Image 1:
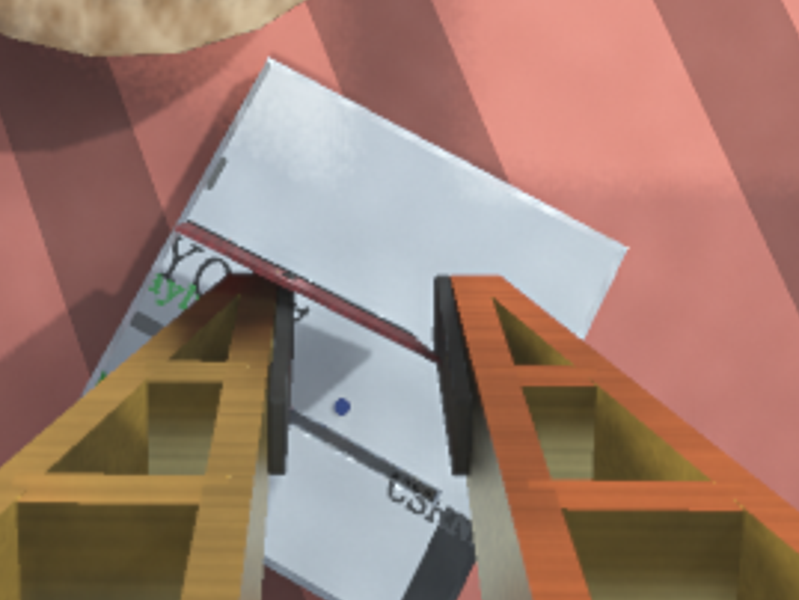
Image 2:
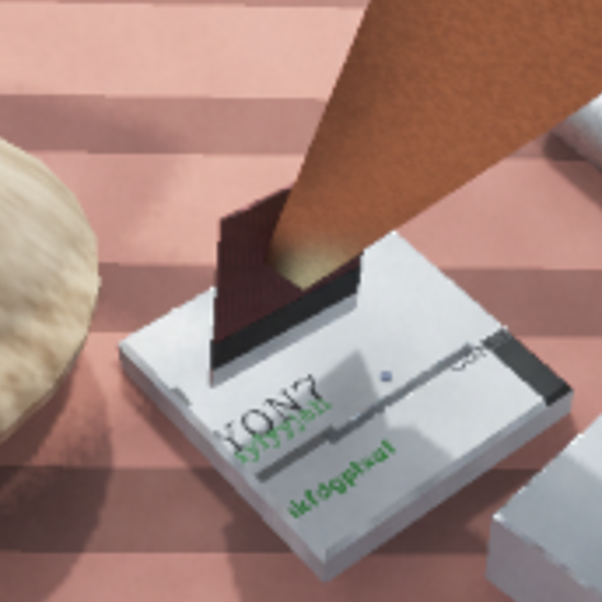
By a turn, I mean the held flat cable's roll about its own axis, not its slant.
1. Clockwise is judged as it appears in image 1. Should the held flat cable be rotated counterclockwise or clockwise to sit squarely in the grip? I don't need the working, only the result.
Counterclockwise

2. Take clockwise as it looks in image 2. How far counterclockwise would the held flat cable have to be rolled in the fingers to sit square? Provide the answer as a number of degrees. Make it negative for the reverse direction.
26

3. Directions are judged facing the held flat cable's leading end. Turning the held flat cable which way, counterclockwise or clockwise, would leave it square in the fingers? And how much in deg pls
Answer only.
Clockwise, 26°
